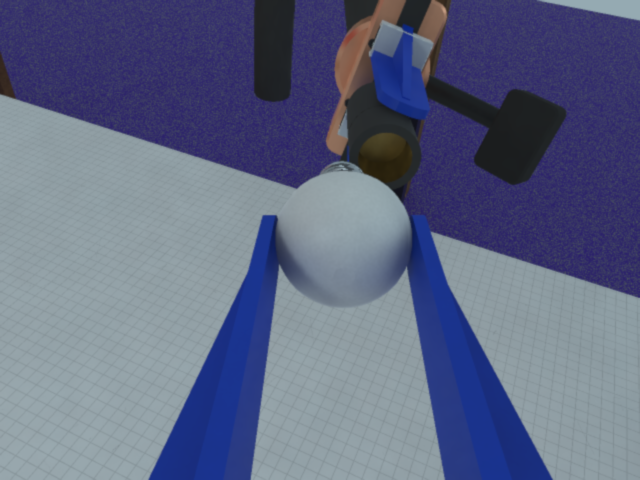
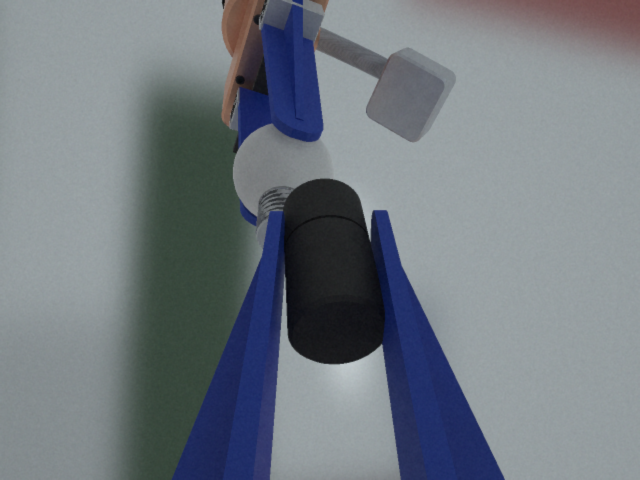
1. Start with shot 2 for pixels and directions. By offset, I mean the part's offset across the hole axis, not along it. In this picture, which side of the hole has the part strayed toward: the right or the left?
It has strayed toward the left.
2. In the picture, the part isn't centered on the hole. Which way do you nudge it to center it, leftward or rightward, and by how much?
Rightward, 13.3 mm
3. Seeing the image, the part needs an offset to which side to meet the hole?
The right
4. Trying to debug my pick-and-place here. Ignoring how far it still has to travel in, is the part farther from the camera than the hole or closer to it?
Farther
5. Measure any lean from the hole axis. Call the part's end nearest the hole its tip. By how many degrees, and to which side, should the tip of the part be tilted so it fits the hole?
2.3° to the right
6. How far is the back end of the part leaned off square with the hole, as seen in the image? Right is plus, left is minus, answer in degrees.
2.3°
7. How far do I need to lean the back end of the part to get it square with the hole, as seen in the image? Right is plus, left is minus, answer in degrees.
-2.3°
